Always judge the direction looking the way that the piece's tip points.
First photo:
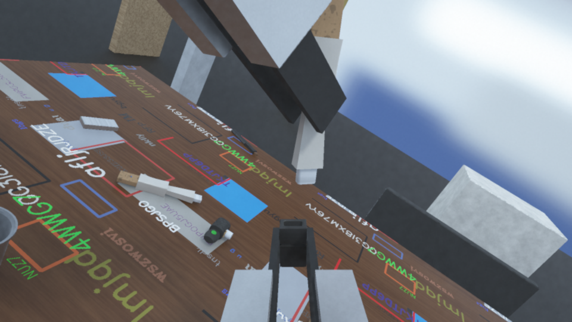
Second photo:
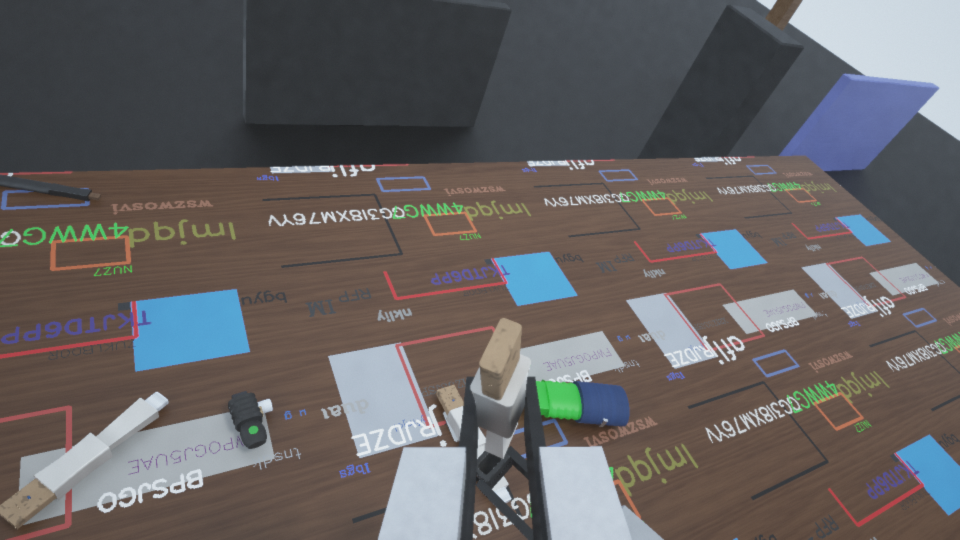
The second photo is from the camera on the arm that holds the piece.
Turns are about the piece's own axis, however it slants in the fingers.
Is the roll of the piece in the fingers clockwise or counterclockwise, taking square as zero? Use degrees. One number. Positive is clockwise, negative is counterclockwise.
24
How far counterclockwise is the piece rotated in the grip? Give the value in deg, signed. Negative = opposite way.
-24
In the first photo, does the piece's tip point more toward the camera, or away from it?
Away
